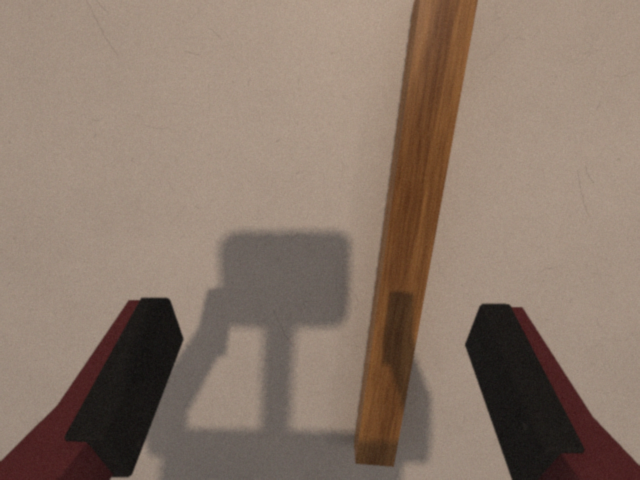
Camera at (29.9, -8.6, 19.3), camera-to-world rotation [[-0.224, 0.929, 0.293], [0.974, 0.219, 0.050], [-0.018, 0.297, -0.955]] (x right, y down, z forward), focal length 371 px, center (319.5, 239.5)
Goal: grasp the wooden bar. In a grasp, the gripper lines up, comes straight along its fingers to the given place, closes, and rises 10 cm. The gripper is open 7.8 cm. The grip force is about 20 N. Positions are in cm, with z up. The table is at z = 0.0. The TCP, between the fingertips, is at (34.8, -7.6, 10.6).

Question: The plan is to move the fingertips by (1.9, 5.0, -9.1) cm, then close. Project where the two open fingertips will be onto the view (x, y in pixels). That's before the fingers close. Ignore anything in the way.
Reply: (335, 284) and (485, 286)

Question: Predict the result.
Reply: It's held firmly, and lifts cleanly.

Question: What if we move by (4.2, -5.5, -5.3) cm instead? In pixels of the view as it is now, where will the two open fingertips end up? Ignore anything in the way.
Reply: (86, 316) and (268, 320)

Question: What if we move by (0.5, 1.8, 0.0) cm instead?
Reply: (242, 348) and (529, 353)

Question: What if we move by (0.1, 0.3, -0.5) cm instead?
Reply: (196, 316) and (475, 321)

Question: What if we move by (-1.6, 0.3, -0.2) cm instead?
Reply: (200, 265) and (503, 270)

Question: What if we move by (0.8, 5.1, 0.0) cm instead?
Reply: (354, 381) and (635, 387)

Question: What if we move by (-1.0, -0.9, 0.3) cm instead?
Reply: (142, 281) and (454, 286)

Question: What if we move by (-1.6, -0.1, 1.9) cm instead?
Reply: (145, 295) and (525, 302)
